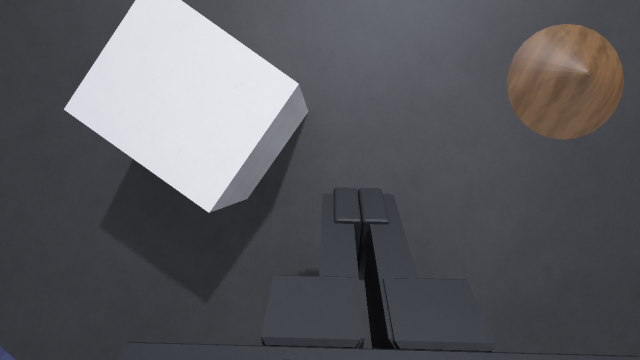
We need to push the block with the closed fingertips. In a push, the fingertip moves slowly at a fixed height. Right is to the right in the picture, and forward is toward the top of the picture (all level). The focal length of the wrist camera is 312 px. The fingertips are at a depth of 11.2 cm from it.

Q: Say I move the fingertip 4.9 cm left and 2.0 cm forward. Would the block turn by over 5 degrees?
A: Yes
